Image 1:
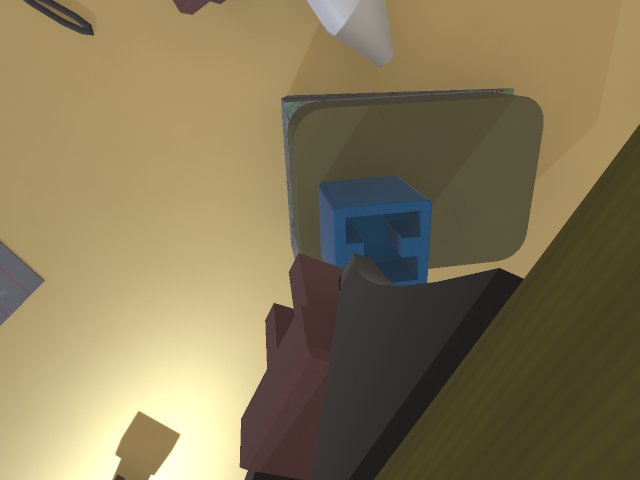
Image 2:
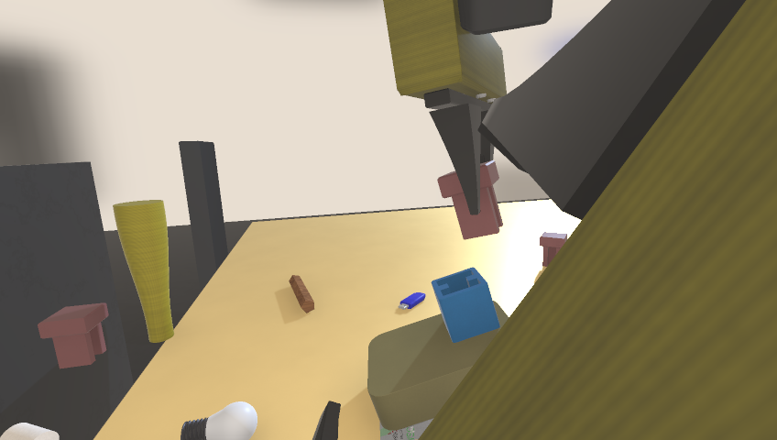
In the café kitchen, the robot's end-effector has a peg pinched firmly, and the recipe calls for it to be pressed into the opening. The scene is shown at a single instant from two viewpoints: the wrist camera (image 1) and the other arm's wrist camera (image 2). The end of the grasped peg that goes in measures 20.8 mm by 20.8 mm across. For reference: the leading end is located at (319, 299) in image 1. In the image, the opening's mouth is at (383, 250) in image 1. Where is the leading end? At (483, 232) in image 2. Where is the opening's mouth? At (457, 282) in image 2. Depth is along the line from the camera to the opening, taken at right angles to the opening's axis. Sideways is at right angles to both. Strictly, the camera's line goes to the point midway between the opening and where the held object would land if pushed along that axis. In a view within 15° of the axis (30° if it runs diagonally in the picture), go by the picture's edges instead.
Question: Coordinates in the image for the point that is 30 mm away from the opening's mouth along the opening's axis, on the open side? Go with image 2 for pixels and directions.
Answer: (443, 237)
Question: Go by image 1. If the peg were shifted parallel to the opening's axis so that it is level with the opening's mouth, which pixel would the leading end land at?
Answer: (305, 257)
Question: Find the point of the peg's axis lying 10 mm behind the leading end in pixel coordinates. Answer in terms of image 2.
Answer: (479, 216)
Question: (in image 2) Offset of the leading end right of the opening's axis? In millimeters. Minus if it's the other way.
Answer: 23.9
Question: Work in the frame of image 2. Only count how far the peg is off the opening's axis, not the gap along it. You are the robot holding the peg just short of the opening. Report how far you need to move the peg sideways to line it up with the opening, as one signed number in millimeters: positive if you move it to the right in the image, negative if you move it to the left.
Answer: -23.9 mm
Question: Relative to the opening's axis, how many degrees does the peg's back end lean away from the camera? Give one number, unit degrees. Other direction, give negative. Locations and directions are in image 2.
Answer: 5.3
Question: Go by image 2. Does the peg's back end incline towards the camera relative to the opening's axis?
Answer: No
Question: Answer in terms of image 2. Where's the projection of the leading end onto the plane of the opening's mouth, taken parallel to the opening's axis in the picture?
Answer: (494, 269)
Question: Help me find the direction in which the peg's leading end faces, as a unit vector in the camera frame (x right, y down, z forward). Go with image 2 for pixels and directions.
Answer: [0.29, 0.95, 0.11]
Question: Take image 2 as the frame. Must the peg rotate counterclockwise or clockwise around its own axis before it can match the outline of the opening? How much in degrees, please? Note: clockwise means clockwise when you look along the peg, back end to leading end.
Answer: Counterclockwise, 26.6°
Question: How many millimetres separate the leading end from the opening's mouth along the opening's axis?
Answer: 25.4 mm
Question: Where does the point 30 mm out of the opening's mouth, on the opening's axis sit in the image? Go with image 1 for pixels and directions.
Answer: (418, 298)
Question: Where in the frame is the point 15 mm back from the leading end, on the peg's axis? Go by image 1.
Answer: (328, 338)
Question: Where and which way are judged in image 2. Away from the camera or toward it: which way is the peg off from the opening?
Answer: away
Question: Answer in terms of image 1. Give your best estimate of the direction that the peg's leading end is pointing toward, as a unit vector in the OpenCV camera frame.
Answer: [-0.13, -0.46, 0.88]
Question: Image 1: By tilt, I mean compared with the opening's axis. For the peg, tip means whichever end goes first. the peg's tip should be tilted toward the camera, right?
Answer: no
